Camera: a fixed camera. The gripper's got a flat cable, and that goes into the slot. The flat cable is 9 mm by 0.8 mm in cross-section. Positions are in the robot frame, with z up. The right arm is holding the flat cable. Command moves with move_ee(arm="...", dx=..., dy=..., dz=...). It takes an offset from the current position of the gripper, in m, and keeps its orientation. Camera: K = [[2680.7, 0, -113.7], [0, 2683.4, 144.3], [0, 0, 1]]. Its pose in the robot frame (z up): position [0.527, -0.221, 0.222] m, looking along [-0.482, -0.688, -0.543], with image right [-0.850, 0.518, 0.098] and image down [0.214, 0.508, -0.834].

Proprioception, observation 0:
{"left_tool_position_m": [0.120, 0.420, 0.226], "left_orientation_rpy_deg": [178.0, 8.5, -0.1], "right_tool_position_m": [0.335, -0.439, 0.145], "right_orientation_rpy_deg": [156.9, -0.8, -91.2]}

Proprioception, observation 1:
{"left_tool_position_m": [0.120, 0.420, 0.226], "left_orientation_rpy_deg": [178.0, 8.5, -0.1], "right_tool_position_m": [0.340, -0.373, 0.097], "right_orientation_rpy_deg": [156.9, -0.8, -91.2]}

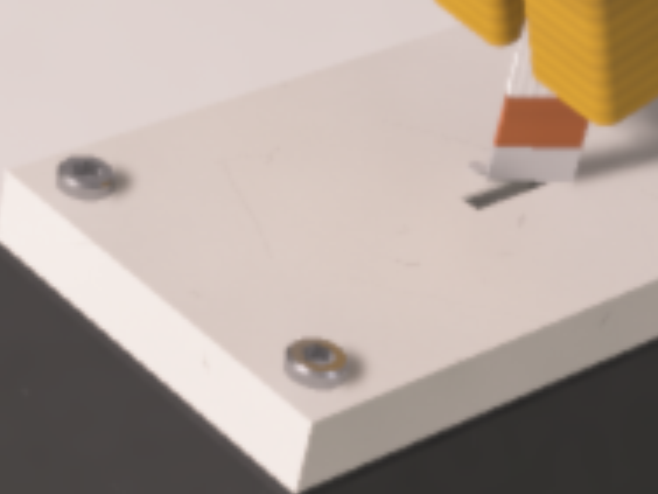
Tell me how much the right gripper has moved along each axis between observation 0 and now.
[0.005, 0.066, -0.048]
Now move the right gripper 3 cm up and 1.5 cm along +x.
move_ee(arm="right", dx=0.015, dy=0.000, dz=0.030)
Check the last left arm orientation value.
[178.0, 8.5, -0.1]
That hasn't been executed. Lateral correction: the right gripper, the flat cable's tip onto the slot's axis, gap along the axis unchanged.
move_ee(arm="right", dx=0.003, dy=0.000, dz=0.000)
